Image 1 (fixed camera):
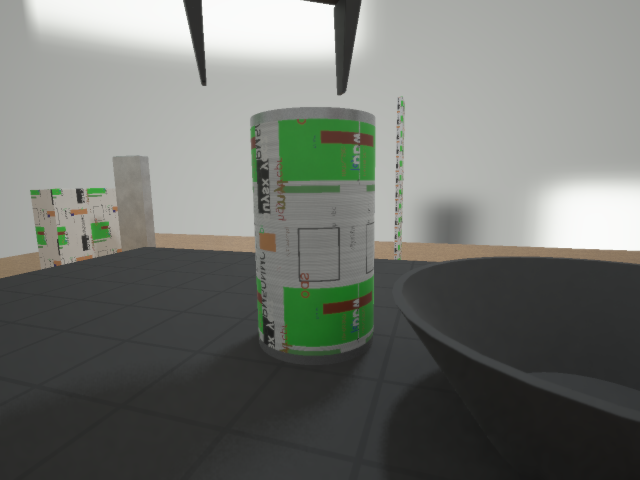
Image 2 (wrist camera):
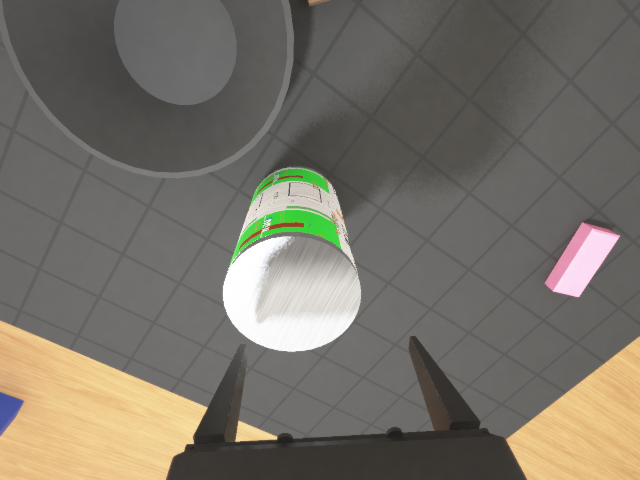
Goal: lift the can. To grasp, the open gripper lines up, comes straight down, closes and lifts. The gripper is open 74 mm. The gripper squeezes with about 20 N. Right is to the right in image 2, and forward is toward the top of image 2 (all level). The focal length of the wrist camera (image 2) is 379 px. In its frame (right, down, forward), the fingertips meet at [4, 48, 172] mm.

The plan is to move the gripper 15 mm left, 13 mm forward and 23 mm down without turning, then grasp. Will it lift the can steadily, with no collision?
Yes.
